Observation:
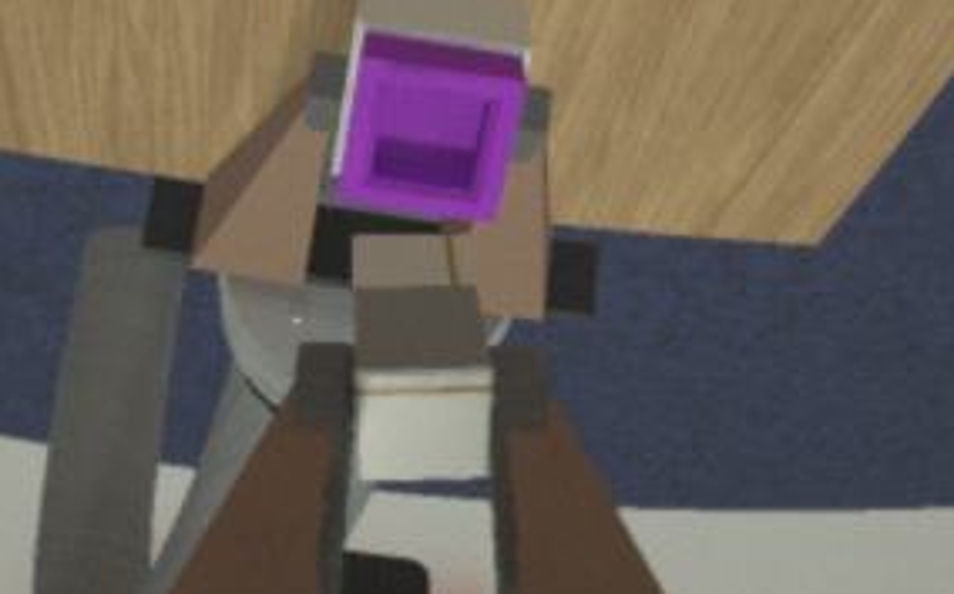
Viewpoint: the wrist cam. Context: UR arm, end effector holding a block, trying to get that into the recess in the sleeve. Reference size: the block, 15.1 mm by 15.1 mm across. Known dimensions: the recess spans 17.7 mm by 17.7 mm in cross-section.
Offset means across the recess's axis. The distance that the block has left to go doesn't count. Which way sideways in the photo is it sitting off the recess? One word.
left

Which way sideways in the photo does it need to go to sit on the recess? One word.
right

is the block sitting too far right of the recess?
no

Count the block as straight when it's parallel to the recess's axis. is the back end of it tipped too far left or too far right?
right

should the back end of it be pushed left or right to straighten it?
left

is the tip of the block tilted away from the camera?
yes

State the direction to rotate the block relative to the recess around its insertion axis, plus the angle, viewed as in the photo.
clockwise, 9.5°
